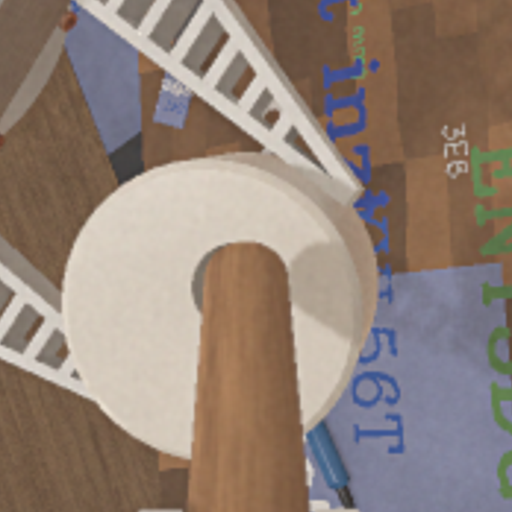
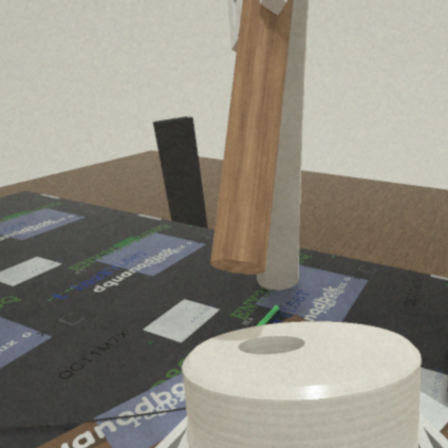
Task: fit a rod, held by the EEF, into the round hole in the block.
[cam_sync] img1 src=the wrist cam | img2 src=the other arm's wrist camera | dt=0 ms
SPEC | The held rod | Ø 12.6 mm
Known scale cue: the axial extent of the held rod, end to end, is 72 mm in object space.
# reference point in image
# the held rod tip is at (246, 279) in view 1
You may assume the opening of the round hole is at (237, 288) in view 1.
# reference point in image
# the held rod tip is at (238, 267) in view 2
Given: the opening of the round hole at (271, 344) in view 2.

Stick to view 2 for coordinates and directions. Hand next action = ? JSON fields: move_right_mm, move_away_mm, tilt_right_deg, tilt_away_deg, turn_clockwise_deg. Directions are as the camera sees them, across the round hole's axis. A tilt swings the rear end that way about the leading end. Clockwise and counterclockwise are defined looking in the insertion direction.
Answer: {"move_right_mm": 6.6, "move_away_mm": -2.6, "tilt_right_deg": -10, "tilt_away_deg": -18, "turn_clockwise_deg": 0}
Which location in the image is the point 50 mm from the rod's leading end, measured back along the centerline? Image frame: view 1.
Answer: (248, 481)
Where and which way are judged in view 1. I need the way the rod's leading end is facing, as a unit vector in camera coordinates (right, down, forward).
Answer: [-0.01, -0.42, 0.91]
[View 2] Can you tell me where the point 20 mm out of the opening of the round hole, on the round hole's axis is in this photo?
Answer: (266, 258)
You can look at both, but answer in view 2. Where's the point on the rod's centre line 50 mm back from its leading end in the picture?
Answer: (260, 71)
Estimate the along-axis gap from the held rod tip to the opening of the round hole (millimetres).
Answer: 18.2 mm
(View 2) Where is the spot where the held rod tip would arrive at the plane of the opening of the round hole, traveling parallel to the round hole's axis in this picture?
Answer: (243, 343)
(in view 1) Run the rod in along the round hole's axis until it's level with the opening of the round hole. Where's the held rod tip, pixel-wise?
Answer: (267, 262)
